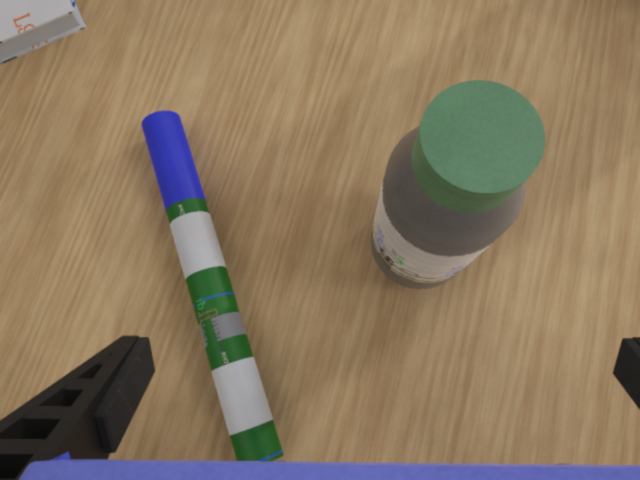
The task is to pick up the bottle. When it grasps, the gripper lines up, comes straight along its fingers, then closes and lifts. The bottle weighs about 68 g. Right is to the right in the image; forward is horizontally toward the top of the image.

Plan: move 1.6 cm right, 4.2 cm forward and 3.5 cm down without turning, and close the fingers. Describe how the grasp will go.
It's held firmly, and lifts cleanly.

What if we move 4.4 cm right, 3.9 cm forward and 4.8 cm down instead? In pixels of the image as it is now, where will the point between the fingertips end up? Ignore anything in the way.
(497, 241)

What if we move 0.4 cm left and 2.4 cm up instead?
(372, 350)
